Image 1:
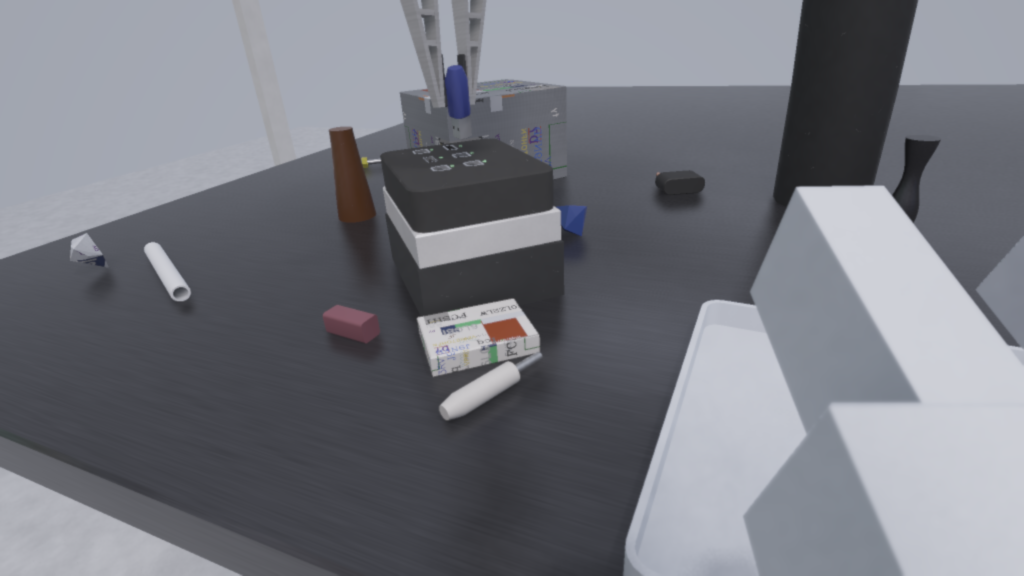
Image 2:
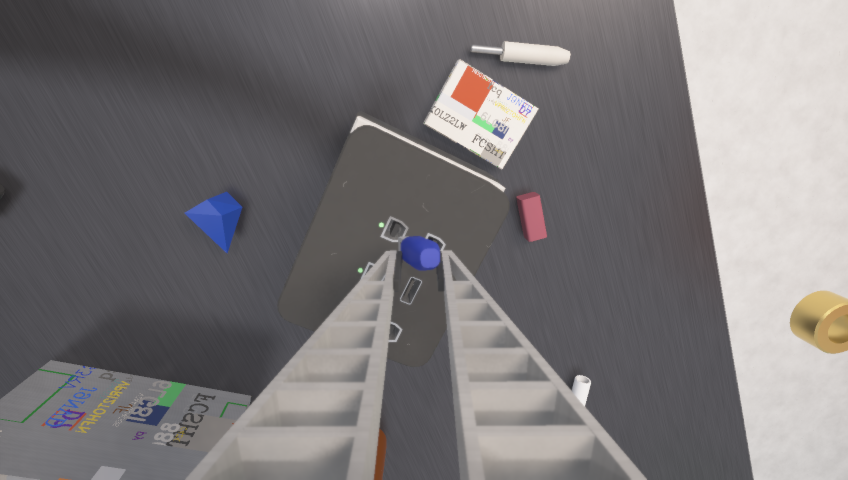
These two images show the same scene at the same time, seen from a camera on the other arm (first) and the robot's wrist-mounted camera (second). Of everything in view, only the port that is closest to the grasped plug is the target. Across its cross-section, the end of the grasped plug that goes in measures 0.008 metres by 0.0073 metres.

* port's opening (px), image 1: [473, 163]
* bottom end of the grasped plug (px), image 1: [461, 136]
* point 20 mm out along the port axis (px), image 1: [469, 126]
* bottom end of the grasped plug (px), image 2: [406, 245]
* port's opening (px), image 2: [395, 230]
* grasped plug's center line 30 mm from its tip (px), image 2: [425, 255]
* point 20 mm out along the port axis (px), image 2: [396, 244]
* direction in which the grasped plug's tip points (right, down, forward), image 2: [-0.26, -0.10, 0.96]
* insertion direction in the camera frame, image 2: [-0.08, -0.29, 0.95]
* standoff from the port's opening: 1.56 cm
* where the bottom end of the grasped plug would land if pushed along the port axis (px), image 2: [405, 235]
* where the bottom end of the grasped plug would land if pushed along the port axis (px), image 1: [464, 164]

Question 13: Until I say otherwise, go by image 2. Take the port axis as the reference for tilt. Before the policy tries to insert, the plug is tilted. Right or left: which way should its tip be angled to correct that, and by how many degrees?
Right, 11.1 degrees

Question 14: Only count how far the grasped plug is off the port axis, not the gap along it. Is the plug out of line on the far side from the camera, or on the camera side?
On the far side from the camera, 2.6 mm.

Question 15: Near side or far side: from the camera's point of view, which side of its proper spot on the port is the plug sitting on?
Far side

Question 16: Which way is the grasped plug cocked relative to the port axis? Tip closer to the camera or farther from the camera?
farther

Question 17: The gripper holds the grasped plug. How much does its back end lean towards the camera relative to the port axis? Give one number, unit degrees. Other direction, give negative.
+9.5

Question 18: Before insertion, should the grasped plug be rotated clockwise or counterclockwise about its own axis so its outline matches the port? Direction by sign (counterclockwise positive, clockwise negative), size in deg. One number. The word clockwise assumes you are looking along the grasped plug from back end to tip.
-25.9

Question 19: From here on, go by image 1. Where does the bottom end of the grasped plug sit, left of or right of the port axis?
left

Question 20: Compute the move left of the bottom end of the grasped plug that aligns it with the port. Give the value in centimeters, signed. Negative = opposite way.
-0.48
